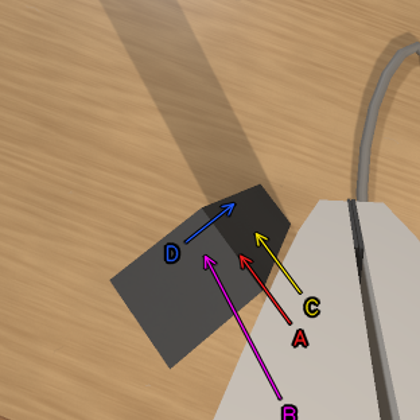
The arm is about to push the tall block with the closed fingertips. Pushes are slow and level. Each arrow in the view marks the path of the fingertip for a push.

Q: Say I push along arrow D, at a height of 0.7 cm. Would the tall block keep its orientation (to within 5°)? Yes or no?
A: No
